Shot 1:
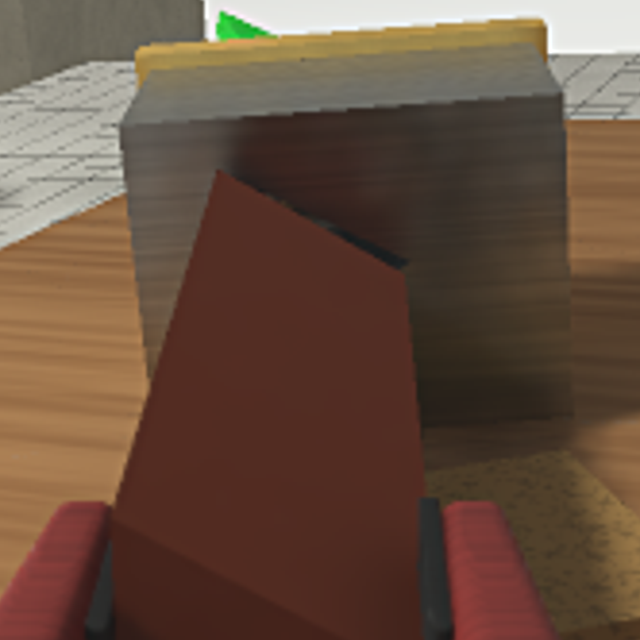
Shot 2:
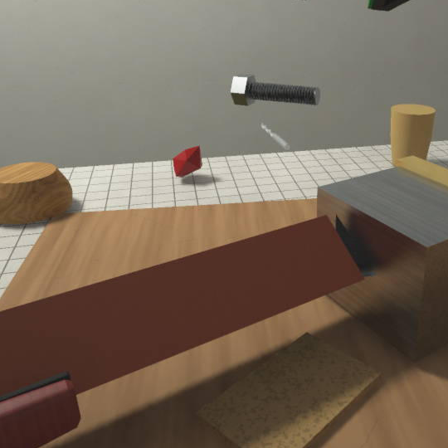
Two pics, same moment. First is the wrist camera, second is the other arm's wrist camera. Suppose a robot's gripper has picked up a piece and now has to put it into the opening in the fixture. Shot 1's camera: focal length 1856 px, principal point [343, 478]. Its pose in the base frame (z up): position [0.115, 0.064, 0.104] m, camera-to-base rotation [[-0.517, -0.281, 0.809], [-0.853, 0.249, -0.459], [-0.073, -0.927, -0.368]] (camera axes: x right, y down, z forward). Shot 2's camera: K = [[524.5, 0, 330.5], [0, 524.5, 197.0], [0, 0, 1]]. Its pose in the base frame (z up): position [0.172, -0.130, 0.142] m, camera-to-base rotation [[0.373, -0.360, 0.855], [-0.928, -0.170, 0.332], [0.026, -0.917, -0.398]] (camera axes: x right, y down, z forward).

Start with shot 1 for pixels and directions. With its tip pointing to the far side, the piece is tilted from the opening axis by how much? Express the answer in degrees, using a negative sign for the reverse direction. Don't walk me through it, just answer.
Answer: -0.2

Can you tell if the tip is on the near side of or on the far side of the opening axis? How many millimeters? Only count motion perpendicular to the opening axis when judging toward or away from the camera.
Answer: near side, 1 mm

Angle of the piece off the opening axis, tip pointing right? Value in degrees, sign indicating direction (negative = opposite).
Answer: +0.2

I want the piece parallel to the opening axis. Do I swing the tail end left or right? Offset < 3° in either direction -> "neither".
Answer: neither

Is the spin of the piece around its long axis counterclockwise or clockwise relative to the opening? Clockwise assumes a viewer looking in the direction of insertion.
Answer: clockwise

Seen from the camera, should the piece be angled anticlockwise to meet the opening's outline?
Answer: Yes
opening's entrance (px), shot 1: [288, 270]
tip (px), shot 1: [281, 274]
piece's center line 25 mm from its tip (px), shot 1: [275, 323]
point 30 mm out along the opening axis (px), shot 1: [282, 328]
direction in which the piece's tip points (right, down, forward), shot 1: [0.00, -0.37, 0.93]
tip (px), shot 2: [337, 257]
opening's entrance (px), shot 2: [348, 256]
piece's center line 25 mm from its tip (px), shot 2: [286, 275]
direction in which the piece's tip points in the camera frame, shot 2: [0.80, -0.22, 0.55]
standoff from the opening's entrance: 5 mm
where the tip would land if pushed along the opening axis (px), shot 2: [347, 253]
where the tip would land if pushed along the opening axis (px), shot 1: [282, 264]
